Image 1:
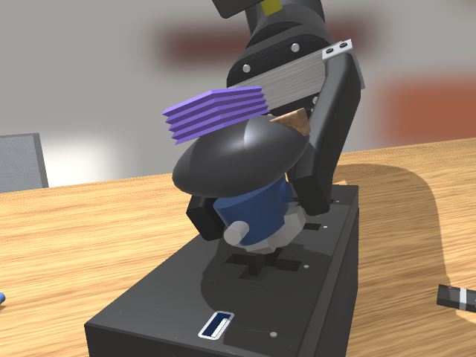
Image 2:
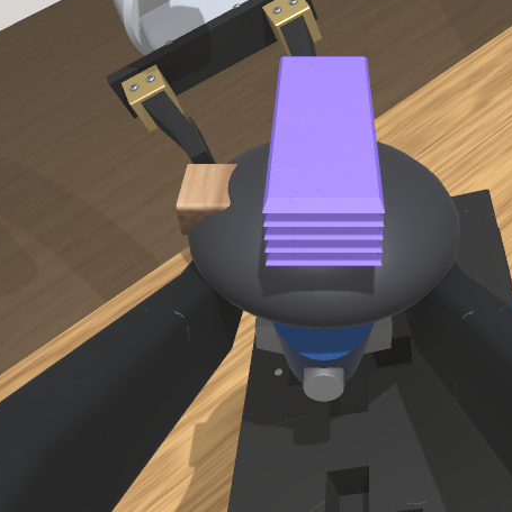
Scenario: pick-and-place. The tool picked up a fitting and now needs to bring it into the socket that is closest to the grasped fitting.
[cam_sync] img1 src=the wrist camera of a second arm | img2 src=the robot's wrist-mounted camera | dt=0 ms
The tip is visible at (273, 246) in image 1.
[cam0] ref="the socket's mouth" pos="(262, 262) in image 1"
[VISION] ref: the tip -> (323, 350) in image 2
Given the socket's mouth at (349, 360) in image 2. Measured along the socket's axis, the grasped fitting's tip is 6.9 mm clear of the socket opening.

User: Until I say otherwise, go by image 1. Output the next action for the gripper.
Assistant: Tilt the fitting's rear end 17° right and 4° to the near side, pivoting on its tip. Twist it 3° clockwise, as seen from its rear end. Move the fitting 4.7 mm left. Then slide it straight in.
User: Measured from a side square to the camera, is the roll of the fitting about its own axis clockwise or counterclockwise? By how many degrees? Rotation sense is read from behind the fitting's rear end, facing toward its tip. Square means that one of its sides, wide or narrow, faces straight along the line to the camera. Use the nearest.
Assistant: 22° clockwise
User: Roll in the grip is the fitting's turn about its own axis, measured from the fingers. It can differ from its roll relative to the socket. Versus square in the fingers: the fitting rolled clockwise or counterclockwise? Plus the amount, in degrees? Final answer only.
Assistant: 0°
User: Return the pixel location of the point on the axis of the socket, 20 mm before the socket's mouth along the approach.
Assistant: (260, 216)
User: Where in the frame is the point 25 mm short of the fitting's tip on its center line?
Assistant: (253, 190)
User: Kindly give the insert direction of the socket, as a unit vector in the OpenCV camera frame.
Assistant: [0.06, 0.97, 0.23]
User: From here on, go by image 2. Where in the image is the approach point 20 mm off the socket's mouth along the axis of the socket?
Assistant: (325, 305)
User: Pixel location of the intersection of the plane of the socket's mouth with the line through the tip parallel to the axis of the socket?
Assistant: (331, 368)
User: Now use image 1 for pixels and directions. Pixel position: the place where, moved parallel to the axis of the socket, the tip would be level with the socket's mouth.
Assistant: (273, 261)
